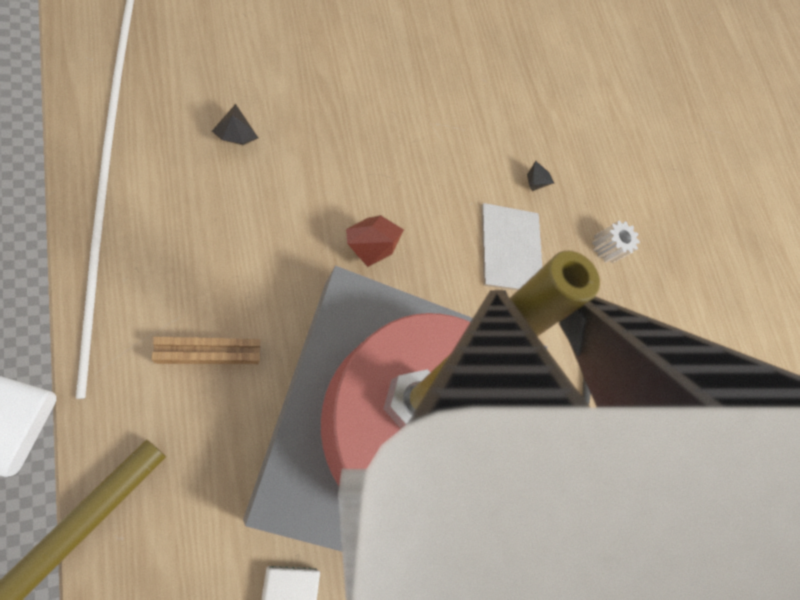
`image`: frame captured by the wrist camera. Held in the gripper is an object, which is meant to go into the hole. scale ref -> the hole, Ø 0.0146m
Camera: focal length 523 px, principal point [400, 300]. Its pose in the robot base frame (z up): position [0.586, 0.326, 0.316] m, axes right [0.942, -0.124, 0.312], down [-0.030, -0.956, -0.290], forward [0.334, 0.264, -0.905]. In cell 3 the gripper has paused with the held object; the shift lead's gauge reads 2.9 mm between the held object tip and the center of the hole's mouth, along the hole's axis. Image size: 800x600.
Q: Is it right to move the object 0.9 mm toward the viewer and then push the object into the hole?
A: Not yet. Swing the object's tail end 7° toward the bottom of the picture, pivoting on its tip. Then make that move, and guide it straight in.

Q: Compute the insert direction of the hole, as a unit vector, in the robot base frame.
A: [0.00, 0.00, -1.00]

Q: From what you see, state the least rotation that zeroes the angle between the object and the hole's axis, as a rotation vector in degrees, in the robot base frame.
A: [7, 3, 0]

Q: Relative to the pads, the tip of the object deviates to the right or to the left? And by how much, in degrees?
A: 14° left

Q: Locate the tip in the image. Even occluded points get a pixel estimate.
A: [424, 398]

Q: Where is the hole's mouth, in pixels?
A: [420, 399]

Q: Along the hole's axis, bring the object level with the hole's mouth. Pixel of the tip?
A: [422, 399]

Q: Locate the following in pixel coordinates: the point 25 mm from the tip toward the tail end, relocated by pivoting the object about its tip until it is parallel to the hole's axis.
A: [444, 391]
